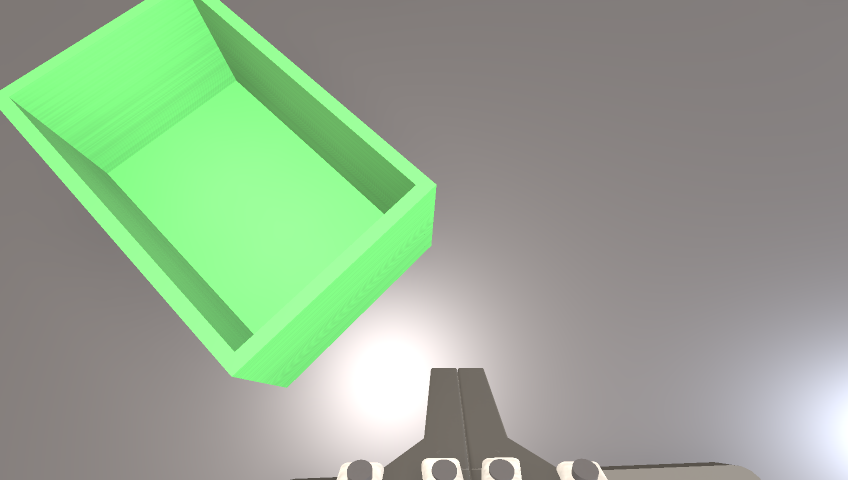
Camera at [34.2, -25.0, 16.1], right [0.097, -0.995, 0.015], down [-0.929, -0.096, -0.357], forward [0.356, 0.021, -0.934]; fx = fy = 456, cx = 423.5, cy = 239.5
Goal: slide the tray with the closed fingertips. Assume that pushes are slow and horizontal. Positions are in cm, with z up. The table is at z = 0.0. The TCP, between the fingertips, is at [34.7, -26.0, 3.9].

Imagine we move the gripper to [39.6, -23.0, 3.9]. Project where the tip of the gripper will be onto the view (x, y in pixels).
[366, 209]

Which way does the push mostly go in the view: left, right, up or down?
up

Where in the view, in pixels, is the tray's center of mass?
[242, 187]

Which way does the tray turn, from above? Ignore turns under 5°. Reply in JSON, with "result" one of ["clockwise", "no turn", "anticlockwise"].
{"result": "anticlockwise"}

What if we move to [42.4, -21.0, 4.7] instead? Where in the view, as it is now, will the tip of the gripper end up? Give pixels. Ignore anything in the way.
[313, 106]

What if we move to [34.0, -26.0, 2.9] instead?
[451, 423]

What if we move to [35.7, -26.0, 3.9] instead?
[458, 357]

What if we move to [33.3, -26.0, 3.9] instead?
[451, 458]

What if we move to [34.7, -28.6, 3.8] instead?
[559, 405]

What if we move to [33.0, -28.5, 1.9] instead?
[535, 471]
